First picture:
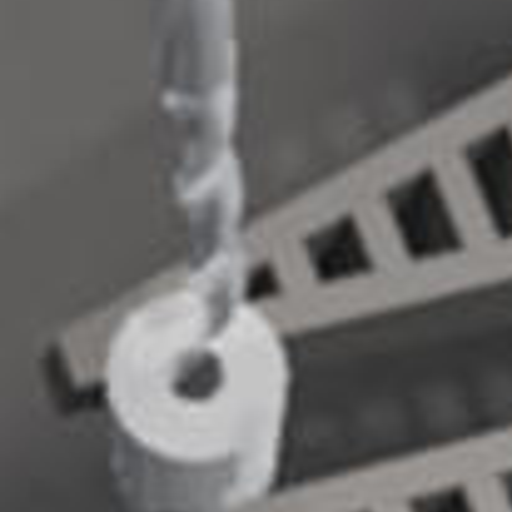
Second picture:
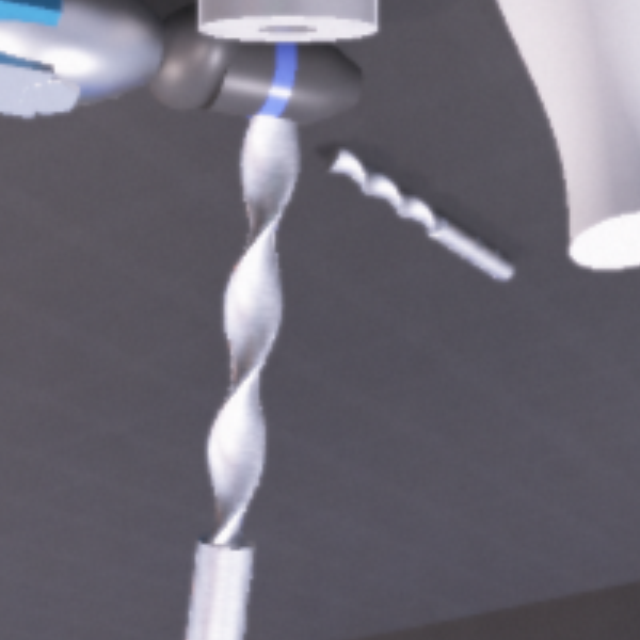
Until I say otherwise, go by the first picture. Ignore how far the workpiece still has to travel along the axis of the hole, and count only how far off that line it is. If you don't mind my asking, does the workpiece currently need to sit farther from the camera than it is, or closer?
closer
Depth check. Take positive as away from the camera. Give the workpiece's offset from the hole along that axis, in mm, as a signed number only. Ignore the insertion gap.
+2
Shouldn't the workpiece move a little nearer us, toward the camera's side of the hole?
Yes
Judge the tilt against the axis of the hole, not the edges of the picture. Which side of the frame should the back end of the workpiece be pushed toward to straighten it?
Right
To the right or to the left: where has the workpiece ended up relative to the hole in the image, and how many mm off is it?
To the right, 1 mm
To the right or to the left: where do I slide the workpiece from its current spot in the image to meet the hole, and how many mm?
To the left, 1 mm
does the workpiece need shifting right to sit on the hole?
no
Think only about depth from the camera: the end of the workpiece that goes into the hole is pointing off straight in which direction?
Toward the camera
